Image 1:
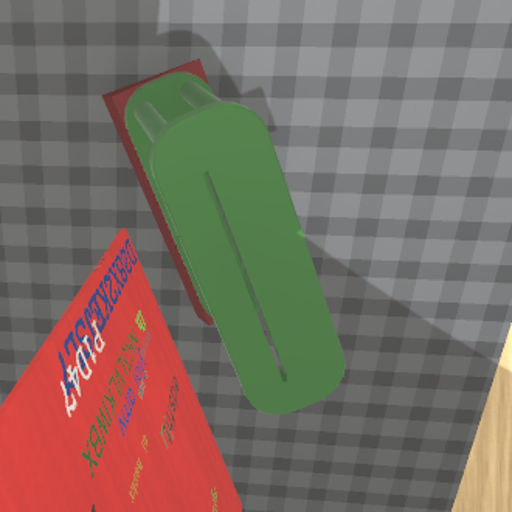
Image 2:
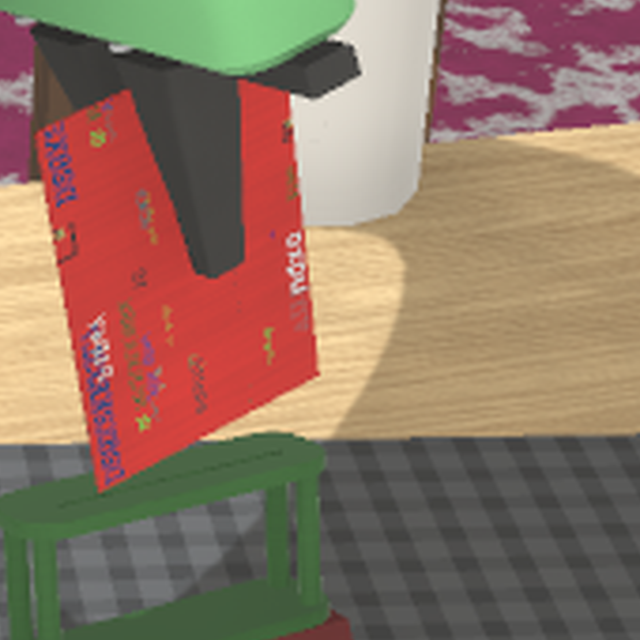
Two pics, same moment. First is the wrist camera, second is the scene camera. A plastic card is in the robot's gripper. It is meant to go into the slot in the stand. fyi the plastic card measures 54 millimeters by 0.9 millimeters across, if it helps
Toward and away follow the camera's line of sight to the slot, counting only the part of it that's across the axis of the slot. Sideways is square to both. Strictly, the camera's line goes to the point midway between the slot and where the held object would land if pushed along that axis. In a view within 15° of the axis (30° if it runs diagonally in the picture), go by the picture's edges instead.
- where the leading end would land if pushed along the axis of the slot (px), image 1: [163, 314]
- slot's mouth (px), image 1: [248, 284]
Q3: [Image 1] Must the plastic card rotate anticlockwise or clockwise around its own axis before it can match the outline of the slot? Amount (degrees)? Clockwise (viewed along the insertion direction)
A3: clockwise, 1°
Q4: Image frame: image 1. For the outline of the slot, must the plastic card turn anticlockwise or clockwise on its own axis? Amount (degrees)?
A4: clockwise, 1°
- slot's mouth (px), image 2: [172, 478]
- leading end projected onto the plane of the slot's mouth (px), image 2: [213, 504]
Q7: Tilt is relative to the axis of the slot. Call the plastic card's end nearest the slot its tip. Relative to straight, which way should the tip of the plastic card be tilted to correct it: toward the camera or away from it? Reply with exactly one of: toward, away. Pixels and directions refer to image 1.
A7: toward
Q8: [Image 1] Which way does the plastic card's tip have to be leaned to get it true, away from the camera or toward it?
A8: Toward
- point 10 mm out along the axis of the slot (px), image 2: [170, 432]
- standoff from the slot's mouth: 15.6 mm
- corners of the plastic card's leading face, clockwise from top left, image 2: [103, 487], [311, 377], [314, 379], [106, 490]
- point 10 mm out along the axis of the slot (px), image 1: [268, 313]
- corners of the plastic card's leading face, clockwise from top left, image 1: [124, 236], [128, 234], [238, 495], [233, 496]
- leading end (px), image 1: [181, 367]
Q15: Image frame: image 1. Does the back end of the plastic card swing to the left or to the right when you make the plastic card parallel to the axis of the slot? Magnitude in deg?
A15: right, 15°
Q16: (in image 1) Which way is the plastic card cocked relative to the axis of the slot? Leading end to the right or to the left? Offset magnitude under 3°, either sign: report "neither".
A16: right
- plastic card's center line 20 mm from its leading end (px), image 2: [199, 355]
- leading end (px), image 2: [210, 432]
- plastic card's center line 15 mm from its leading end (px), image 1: [171, 423]
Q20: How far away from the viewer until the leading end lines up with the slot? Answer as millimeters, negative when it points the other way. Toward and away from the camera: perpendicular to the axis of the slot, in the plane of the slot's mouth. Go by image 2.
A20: +16.8
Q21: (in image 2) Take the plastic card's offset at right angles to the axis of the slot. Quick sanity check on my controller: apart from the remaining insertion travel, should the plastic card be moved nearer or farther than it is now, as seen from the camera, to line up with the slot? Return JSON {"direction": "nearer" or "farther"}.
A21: {"direction": "farther"}
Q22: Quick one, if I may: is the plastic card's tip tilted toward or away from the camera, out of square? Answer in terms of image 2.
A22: Away
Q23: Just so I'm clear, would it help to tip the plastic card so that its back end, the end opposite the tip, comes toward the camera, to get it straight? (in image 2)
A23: No
